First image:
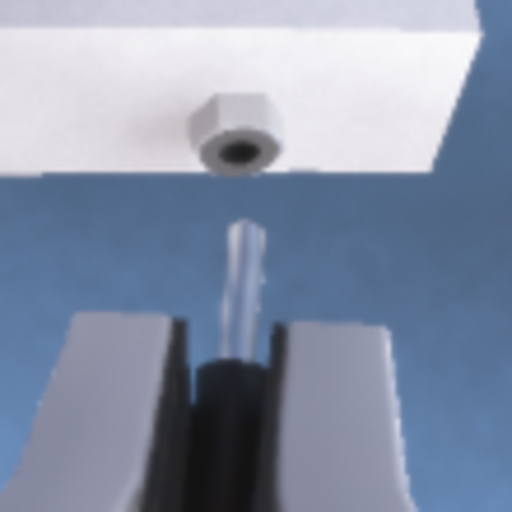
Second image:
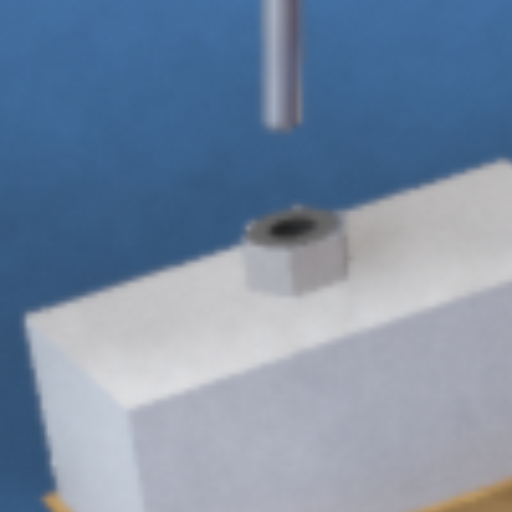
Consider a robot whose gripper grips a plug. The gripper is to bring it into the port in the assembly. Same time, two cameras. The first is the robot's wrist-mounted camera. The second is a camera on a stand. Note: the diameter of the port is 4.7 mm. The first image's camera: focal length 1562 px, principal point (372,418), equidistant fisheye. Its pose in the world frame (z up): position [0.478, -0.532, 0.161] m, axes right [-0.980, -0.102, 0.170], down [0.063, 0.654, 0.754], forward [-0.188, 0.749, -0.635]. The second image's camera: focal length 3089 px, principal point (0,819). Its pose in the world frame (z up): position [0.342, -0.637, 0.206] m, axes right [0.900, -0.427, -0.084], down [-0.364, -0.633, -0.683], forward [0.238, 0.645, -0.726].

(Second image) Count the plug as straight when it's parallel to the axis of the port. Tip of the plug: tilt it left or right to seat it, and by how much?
Right by 8°

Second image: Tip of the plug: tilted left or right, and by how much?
Left by 8°

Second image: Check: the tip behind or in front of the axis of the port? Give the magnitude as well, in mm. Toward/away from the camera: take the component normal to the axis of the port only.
In front, 0.6 mm

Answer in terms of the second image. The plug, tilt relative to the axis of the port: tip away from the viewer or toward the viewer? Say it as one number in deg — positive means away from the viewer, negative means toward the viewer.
-5

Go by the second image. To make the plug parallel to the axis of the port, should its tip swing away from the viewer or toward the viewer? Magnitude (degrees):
Away, 5 deg

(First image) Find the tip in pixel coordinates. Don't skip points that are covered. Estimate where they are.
(247,227)

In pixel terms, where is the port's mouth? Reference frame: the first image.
(239,152)

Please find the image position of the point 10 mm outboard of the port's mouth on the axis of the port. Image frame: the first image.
(247,227)

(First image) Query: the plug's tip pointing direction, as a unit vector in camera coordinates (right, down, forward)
[0.04, -0.90, 0.43]

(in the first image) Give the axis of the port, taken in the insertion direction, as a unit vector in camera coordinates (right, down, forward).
[-0.13, -0.89, 0.43]

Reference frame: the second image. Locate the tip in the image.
(281,126)

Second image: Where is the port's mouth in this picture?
(292,228)

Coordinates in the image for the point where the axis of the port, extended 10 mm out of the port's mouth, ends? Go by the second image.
(279,129)

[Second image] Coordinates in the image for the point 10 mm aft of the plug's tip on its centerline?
(281,19)

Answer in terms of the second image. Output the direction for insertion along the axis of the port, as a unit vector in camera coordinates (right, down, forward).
[0.18, 0.82, 0.54]

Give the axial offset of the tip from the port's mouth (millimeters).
10.5 mm

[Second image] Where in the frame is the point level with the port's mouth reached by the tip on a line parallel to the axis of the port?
(295,230)

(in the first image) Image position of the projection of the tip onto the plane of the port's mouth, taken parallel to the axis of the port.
(239,149)
